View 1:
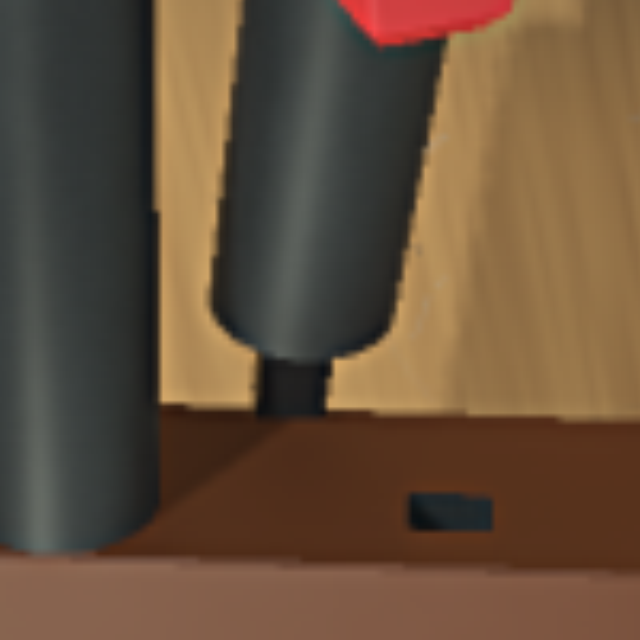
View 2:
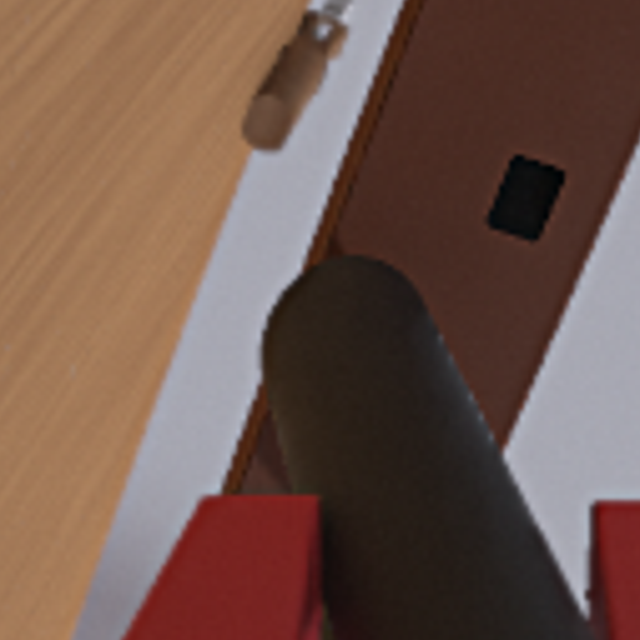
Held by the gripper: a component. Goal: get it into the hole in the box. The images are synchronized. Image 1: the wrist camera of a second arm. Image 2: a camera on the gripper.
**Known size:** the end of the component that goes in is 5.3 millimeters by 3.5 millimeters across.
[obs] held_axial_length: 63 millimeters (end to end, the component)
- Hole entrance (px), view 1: (449, 512)
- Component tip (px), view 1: (287, 403)
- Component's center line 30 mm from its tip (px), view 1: (337, 75)
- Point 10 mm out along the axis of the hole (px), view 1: (458, 394)
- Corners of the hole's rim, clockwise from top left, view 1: (406, 492), (490, 495), (494, 532), (407, 530)
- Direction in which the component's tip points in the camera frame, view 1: [-0.15, 0.80, 0.58]
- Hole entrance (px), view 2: (525, 198)
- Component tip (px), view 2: (326, 299)
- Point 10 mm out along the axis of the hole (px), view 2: (532, 248)
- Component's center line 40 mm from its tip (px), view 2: (424, 551)
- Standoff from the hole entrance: 1.2 mm
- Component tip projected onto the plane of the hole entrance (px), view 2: (327, 293)
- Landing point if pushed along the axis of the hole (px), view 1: (287, 415)
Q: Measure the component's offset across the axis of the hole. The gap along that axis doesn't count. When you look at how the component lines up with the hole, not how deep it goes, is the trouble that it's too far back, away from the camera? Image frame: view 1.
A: Yes
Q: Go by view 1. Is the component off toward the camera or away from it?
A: away
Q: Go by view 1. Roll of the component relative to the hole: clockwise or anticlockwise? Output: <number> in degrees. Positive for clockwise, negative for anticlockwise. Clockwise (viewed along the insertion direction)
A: -9
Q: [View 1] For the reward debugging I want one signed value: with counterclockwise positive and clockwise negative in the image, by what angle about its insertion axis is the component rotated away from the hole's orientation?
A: 9°
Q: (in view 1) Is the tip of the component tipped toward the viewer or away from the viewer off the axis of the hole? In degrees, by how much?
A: Away, 9°
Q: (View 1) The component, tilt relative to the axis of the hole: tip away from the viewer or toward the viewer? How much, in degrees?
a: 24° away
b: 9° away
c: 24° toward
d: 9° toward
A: b
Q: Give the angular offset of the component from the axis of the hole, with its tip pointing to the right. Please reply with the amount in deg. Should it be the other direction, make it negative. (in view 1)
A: -6
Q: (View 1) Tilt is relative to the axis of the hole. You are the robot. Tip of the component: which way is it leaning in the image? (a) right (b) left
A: b
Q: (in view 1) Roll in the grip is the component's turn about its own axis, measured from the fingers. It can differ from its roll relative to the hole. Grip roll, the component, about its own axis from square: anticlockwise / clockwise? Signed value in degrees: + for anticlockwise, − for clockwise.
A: -11
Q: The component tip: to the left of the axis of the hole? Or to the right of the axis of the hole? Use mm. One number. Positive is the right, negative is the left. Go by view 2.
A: -14.3
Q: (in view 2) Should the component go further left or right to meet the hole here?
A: right
